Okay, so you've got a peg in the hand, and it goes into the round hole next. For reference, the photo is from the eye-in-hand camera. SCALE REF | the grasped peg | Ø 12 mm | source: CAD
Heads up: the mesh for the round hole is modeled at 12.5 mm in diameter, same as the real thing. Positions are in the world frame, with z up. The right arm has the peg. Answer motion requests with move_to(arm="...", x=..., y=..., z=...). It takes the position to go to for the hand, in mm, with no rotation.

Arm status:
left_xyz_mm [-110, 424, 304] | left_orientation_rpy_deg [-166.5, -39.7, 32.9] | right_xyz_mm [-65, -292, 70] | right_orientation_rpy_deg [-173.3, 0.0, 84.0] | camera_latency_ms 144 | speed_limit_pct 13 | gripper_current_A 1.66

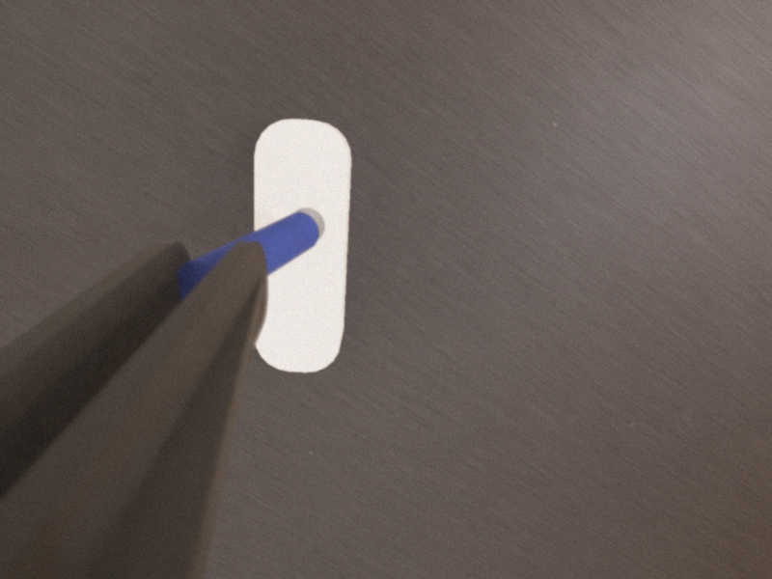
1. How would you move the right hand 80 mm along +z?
move_to(arm="right", x=-65, y=-292, z=150)

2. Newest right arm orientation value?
[-173.3, 0.0, 84.0]
